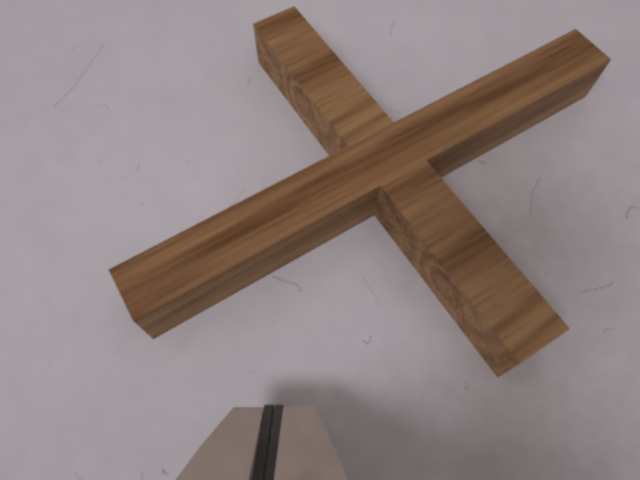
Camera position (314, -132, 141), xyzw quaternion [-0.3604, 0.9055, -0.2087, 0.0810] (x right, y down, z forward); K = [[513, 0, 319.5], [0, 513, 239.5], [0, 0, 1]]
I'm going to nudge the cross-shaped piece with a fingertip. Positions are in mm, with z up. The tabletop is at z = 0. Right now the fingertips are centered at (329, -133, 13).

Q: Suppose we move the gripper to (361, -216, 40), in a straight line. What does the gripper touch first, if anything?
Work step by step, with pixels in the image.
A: Path of the gripper's tip: (274, 434) to (407, 84)
Height above the table: 13 mm to 40 mm
Nothing is in the way.
Answer: Nothing
